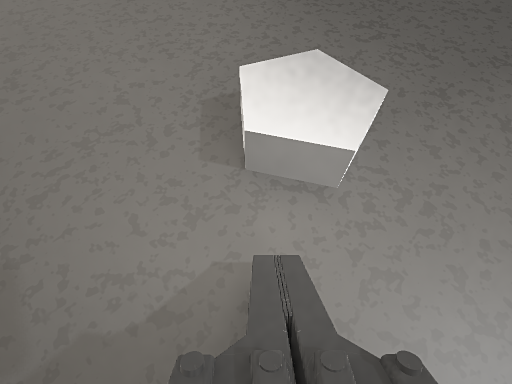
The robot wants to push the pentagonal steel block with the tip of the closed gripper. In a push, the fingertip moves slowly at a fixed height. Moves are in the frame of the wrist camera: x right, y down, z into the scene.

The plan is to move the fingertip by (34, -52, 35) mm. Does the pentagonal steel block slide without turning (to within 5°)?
No.

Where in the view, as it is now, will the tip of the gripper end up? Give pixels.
(335, 154)

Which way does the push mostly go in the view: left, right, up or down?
up

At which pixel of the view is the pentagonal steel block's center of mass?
(303, 114)
